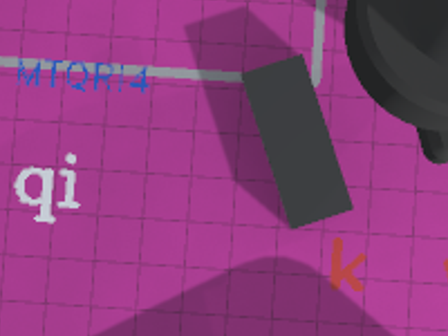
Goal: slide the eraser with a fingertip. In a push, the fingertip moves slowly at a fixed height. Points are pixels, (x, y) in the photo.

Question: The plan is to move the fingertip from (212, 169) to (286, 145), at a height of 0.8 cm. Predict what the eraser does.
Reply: It slides along with almost no turn.
